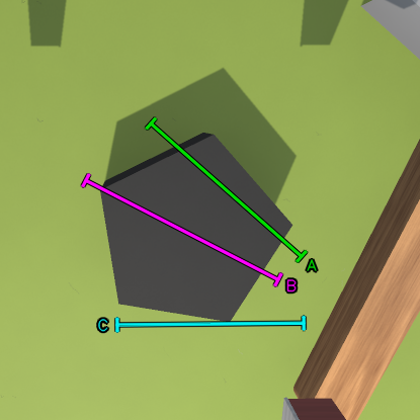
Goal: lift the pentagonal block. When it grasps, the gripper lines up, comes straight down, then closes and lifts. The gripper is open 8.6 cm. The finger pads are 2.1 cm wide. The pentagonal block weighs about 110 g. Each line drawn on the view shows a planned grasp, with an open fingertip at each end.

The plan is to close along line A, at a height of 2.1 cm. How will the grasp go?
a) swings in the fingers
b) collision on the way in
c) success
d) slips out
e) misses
c
